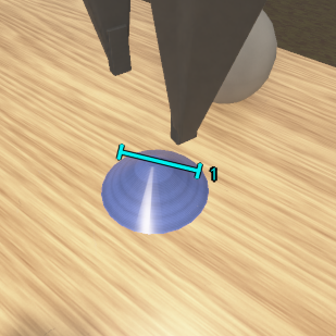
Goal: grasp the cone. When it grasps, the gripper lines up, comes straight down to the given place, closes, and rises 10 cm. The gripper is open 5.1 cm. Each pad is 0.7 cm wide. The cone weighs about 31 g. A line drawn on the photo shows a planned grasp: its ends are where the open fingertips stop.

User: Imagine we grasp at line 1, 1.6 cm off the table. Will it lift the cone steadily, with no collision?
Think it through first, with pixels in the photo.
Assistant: Open fingertips: (120, 151) and (198, 170)
Way in: clear.
The fingers overlap it by 0.8 cm from their tips.
They meet a corner or a slope.
That's too steep for friction to hold.
Answer: No.
